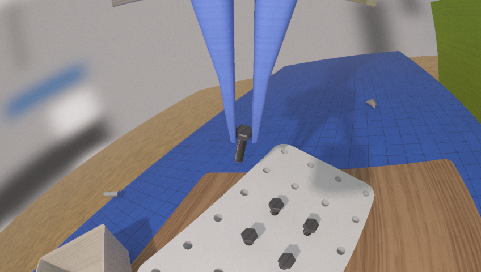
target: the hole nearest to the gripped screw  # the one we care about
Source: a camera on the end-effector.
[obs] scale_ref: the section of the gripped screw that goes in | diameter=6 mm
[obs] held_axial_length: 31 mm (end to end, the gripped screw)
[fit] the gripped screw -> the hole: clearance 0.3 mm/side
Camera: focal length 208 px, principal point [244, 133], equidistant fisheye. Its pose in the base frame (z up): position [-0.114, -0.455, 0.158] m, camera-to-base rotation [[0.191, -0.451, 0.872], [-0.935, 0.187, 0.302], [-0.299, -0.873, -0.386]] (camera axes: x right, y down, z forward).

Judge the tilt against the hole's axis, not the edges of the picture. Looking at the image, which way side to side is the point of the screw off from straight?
Left
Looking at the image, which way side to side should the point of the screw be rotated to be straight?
Right
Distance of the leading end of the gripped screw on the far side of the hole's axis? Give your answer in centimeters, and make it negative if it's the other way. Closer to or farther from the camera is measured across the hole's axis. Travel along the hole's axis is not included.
0.80
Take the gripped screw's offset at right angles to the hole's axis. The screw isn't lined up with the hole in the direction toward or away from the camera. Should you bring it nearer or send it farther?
Nearer
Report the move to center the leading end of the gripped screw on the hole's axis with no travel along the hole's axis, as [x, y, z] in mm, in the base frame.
[-6.8, -4.8, -3.2]
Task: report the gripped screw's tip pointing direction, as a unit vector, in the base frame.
[0.32, 0.47, -0.82]
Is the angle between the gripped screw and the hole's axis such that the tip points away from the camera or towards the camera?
Away
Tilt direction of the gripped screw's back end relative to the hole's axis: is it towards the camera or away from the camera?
Towards
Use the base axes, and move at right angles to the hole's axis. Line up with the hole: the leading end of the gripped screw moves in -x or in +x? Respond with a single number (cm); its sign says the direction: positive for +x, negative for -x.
-0.68
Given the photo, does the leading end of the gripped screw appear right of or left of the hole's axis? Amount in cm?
0.40 cm left
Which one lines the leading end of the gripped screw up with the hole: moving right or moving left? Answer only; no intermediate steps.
Right
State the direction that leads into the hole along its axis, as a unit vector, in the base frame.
[0.20, 0.33, -0.92]
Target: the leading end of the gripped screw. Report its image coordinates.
[238, 159]
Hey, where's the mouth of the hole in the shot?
[244, 192]
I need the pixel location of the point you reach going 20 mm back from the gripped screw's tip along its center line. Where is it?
[242, 141]
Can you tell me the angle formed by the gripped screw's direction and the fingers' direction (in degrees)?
12.0
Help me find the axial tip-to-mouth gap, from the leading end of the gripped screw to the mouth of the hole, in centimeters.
2.93
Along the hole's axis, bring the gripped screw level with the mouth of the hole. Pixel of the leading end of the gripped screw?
[239, 184]
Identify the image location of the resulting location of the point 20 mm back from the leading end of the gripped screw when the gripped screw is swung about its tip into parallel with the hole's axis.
[238, 138]
